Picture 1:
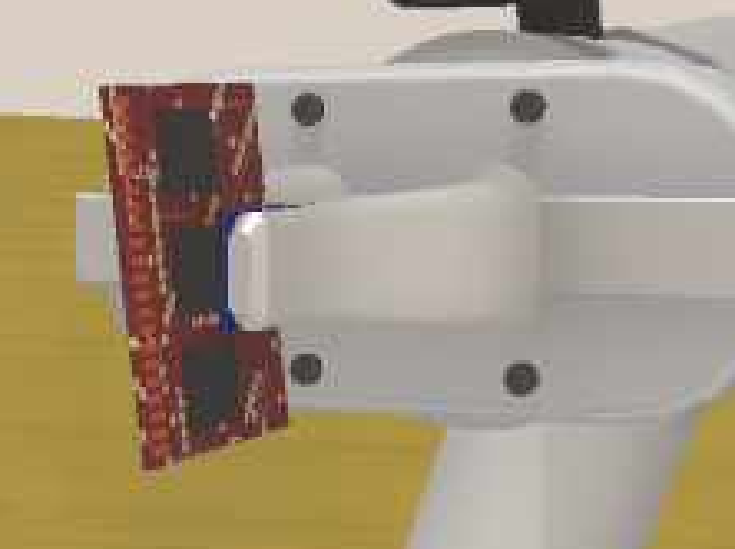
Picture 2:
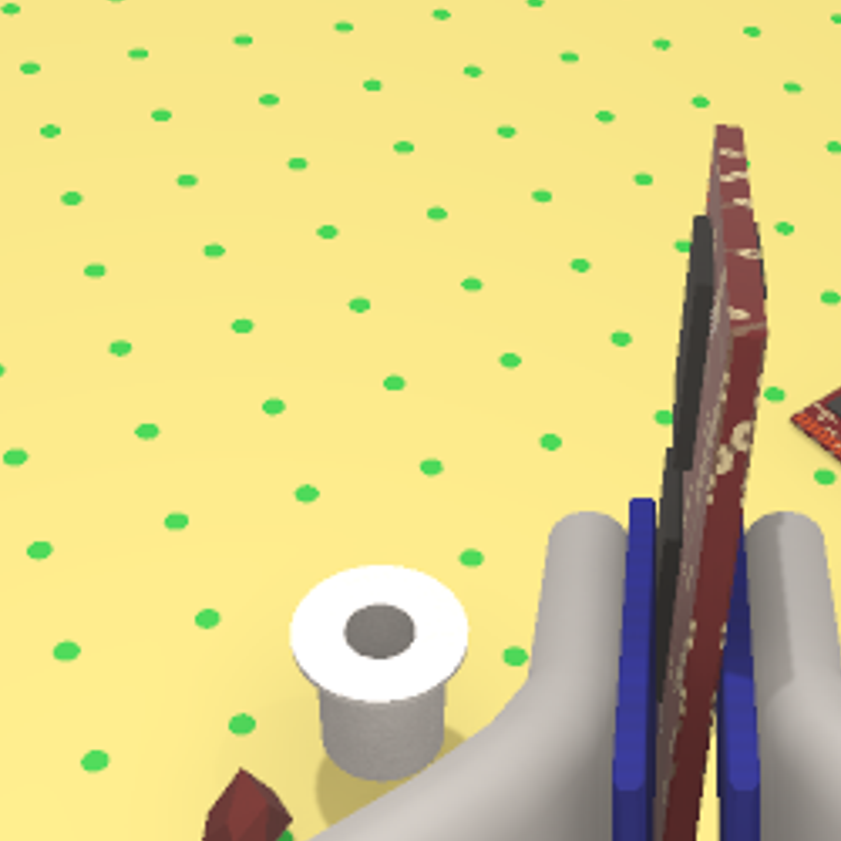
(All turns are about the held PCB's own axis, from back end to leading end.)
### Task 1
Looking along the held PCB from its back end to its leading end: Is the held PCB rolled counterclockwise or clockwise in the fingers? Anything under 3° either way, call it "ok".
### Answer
Clockwise
